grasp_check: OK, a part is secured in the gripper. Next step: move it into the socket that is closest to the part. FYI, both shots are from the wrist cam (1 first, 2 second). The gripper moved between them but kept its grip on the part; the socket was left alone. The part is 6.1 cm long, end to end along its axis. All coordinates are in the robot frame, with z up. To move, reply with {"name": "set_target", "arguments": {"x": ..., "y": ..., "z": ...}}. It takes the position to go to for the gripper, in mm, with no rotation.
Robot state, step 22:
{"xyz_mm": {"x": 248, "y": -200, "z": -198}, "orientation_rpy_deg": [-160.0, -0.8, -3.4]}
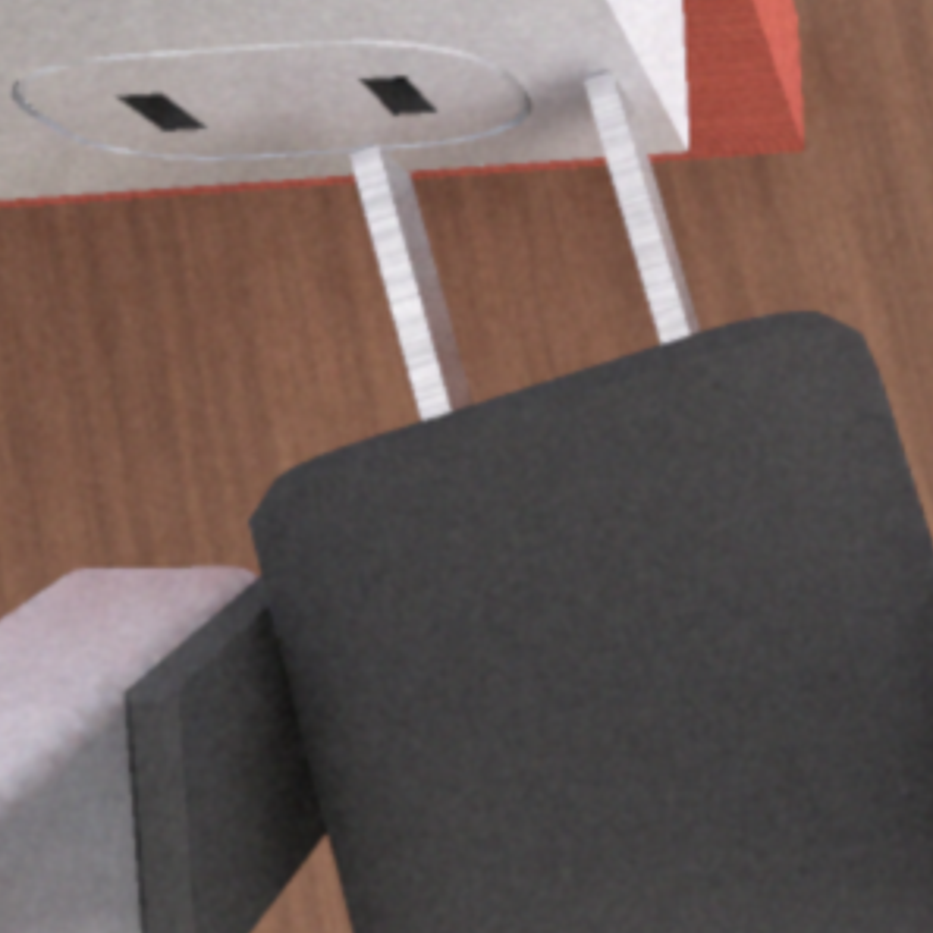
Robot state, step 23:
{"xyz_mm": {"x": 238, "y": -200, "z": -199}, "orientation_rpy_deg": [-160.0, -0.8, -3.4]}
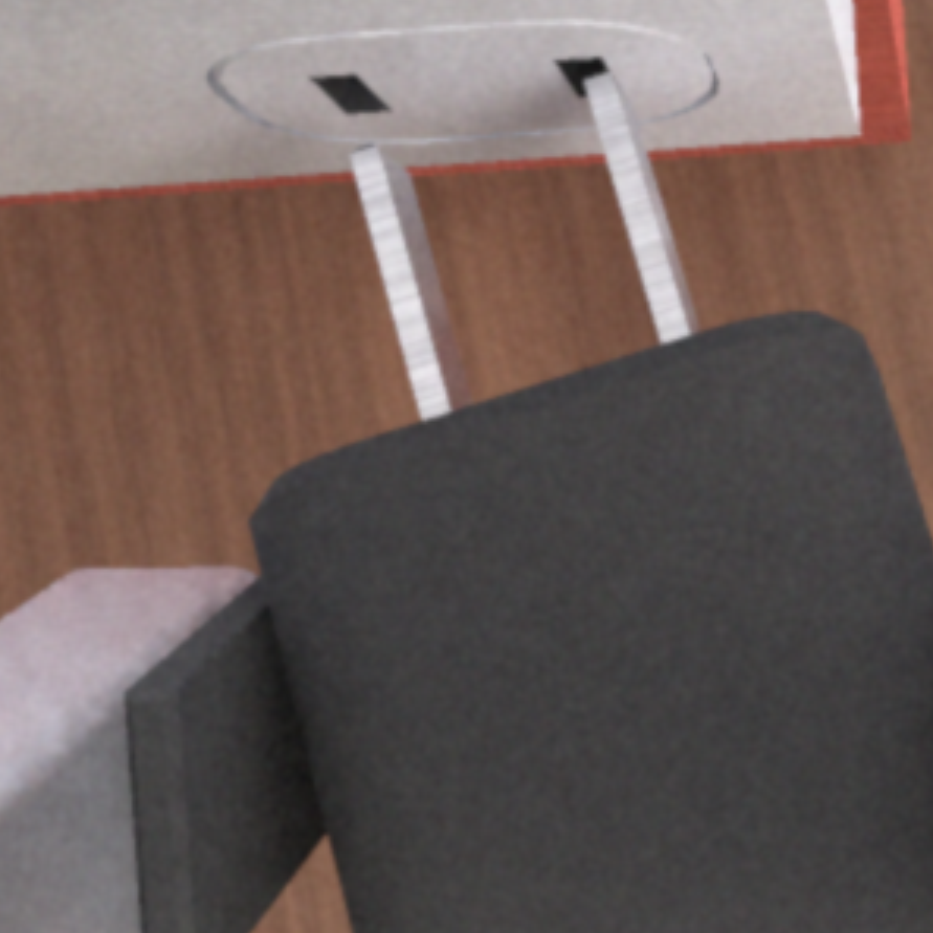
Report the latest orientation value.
[-160.0, -0.8, -3.4]
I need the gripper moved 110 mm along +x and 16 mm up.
{"name": "set_target", "arguments": {"x": 348, "y": -200, "z": -183}}
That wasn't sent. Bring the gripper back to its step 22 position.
{"name": "set_target", "arguments": {"x": 248, "y": -200, "z": -198}}
